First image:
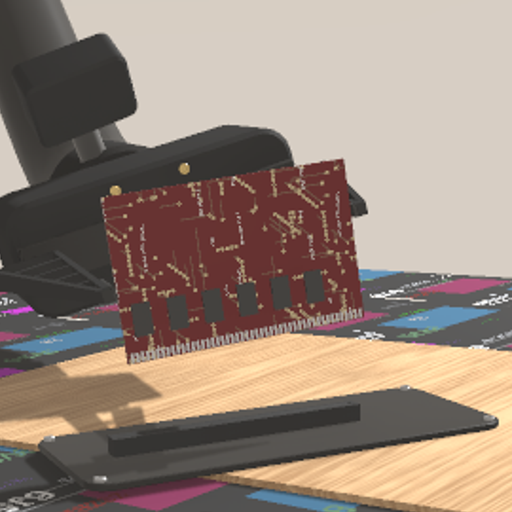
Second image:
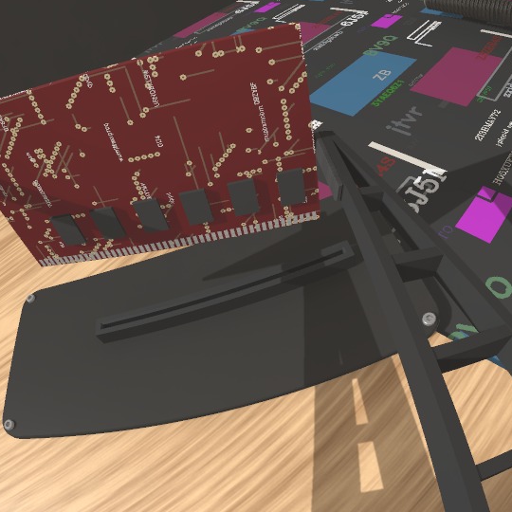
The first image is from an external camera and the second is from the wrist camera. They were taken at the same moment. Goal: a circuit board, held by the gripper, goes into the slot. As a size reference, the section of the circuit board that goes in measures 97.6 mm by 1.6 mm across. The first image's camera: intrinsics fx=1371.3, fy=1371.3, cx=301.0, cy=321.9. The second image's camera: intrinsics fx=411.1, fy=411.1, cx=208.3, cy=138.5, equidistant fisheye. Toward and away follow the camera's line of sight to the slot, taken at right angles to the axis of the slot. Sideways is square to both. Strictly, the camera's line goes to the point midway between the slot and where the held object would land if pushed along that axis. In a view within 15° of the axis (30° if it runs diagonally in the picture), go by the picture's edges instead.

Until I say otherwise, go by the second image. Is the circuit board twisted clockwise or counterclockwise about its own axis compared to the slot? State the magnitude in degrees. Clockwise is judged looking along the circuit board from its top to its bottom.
6 degrees clockwise
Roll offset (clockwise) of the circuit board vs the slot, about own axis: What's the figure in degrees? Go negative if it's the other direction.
+6
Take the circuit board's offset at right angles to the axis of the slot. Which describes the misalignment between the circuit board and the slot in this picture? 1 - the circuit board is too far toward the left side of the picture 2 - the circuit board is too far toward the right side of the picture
1
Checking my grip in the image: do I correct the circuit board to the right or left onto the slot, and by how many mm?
Right, 5.7 mm
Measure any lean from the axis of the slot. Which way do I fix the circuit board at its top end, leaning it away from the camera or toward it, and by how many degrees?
Away from the camera, 3°
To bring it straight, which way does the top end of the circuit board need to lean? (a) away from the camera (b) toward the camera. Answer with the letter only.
a
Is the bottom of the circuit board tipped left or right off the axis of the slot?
left
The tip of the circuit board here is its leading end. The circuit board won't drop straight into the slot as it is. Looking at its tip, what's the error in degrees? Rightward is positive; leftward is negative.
-5°
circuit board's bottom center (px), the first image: [249, 340]
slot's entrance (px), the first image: [237, 419]
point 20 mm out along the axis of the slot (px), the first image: [235, 369]
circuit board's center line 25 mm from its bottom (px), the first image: [240, 277]
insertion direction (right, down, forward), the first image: [0.04, 0.99, 0.17]
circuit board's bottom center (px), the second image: [171, 246]
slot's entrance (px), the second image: [218, 294]
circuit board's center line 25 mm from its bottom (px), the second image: [146, 191]
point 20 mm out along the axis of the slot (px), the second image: [200, 262]
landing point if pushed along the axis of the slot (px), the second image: [202, 297]
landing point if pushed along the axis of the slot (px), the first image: [252, 417]
